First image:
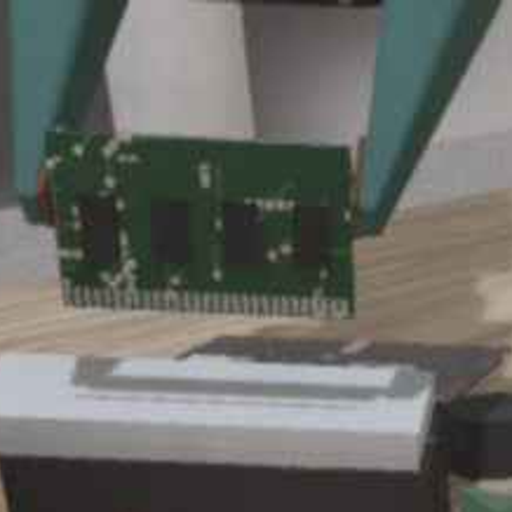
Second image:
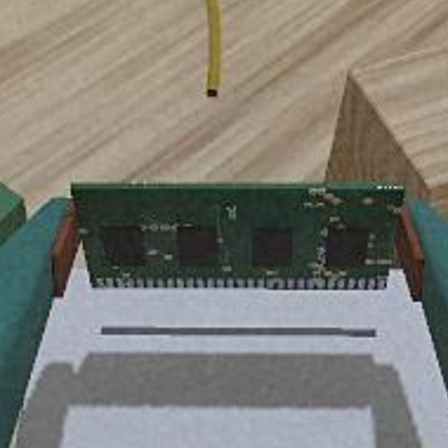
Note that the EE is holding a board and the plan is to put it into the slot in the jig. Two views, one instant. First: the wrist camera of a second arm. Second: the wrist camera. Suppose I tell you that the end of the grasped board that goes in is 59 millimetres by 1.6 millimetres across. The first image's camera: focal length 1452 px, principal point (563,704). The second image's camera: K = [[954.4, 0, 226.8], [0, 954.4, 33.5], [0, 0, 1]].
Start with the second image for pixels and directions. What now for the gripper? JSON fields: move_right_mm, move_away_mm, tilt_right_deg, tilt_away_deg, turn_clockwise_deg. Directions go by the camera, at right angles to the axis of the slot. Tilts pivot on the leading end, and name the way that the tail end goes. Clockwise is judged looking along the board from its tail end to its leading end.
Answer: {"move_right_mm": -0.1, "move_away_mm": 0.0, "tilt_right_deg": 0, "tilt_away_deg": 0, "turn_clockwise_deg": 0}
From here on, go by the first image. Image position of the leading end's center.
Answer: (210,312)
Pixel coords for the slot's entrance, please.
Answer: (216,402)
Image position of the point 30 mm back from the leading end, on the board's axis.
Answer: (199,157)
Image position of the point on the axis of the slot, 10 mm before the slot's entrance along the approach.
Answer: (213,355)
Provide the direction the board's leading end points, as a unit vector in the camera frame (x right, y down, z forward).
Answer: [-0.05, 0.88, 0.48]
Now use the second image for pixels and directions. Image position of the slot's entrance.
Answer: (238,331)
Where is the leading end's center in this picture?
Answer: (238,286)
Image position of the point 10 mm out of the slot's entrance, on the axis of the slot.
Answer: (237,308)
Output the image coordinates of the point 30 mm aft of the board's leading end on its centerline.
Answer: (237,198)
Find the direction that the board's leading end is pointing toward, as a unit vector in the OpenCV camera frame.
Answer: [0.01, 0.71, 0.70]
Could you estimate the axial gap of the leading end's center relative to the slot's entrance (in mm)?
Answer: 18.8 mm
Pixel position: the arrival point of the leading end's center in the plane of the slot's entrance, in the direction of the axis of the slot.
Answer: (238,331)
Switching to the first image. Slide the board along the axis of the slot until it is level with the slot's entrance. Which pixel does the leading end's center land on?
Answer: (216,402)
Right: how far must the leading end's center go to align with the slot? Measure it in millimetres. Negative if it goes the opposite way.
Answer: 0.1
